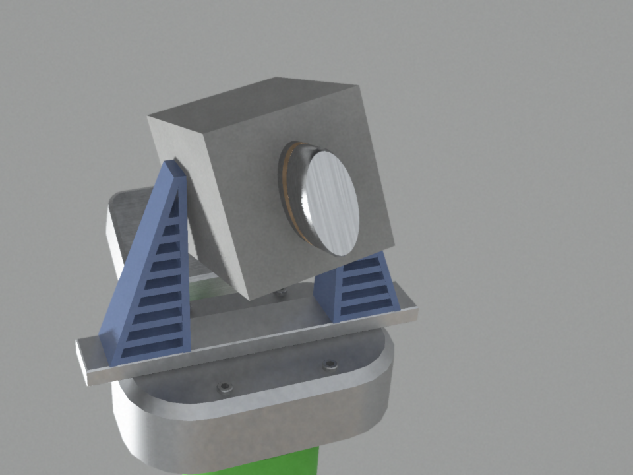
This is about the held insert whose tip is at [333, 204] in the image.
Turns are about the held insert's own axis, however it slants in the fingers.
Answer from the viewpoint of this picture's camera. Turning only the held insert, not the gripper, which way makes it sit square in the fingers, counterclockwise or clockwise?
Clockwise

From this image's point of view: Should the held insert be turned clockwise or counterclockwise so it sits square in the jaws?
Clockwise
